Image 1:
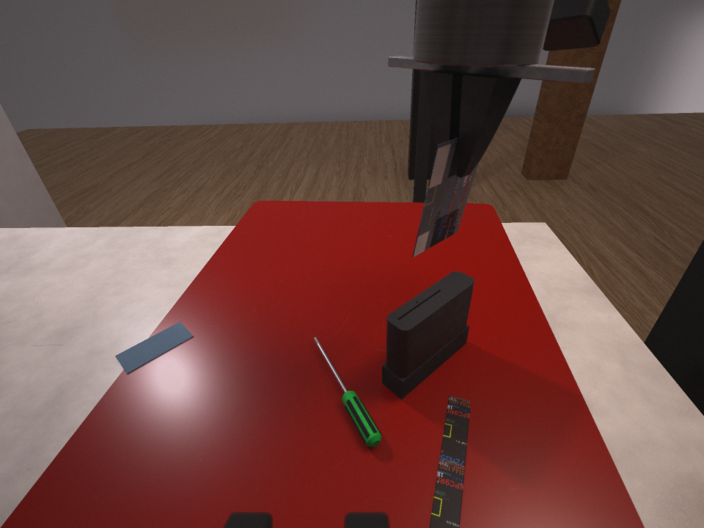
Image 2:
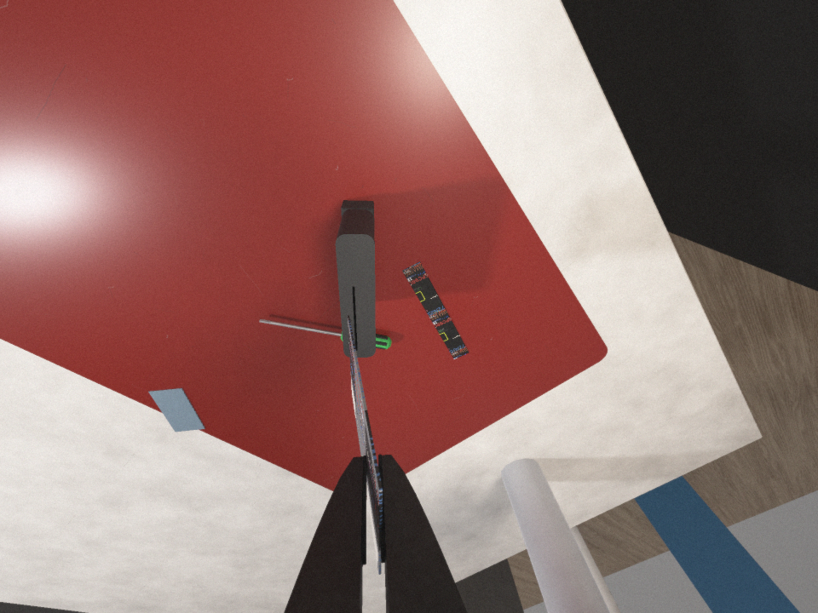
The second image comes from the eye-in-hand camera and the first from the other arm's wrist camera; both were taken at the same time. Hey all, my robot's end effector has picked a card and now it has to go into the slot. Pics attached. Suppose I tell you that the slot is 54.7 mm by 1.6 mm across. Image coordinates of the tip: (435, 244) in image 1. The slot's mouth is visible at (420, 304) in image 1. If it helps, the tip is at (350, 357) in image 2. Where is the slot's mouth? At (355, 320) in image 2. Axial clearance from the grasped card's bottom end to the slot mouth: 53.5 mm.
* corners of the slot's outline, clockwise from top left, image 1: (397, 318), (439, 290), (440, 290), (399, 319)
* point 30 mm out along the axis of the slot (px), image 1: (422, 275)
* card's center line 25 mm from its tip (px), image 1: (443, 217)
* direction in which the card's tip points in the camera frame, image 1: [-0.07, 0.75, 0.65]
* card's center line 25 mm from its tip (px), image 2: (356, 391)
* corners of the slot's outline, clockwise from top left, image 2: (352, 287), (354, 287), (357, 349), (355, 350)
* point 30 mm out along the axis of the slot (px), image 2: (353, 348)
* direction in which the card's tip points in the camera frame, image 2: [-0.26, -0.50, 0.82]
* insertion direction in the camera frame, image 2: [-0.11, -0.52, 0.85]
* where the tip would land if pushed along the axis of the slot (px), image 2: (354, 304)
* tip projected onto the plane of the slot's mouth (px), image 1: (430, 297)
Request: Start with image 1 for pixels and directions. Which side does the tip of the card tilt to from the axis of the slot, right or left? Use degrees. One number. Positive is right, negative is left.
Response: -7
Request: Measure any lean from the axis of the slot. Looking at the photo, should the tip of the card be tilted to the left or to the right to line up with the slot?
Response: To the right.
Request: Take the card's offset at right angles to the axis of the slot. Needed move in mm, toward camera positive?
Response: 11 mm
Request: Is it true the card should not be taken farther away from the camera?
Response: Yes
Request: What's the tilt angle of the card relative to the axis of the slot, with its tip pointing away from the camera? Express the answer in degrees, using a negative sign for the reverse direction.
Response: 5
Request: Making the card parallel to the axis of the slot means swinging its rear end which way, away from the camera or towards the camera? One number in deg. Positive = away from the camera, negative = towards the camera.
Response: 5
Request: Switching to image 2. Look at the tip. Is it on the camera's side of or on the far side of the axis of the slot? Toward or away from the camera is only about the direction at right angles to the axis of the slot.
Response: camera's side
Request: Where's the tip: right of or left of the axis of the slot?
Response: left
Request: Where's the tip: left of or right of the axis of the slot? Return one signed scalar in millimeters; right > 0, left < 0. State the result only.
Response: -1
